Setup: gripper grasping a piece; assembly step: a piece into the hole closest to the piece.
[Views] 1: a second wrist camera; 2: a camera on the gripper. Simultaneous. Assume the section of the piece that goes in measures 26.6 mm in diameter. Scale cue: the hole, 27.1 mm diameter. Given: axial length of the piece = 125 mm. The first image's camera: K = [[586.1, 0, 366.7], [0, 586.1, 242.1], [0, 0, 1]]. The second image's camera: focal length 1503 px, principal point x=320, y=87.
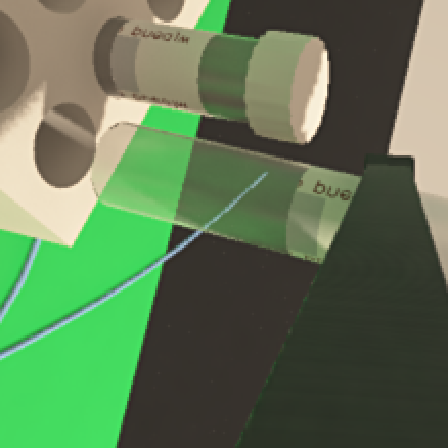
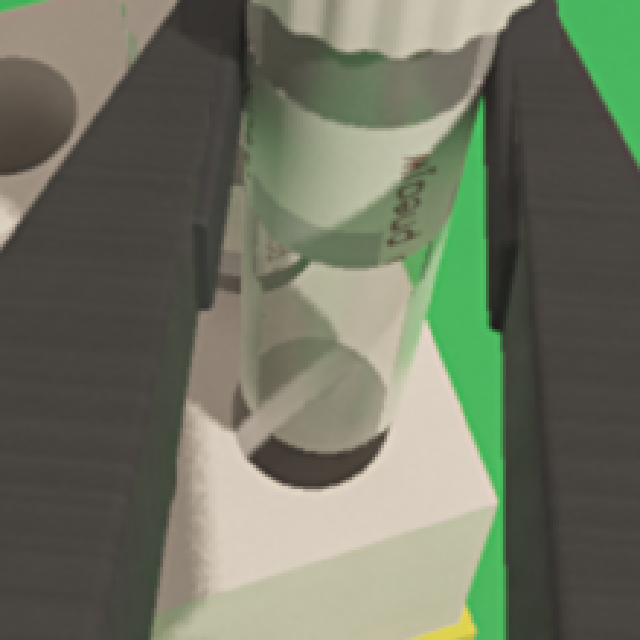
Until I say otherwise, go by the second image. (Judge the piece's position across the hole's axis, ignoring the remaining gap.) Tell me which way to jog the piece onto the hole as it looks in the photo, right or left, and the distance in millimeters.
Left, 1.8 millimeters
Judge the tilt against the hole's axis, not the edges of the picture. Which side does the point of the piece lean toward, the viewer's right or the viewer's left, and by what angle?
The viewer's left, 2°
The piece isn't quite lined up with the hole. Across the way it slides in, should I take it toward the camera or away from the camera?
away
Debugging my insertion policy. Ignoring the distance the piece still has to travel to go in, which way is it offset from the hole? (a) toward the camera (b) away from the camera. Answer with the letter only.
a
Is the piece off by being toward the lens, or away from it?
Toward the lens, 1.0 mm.
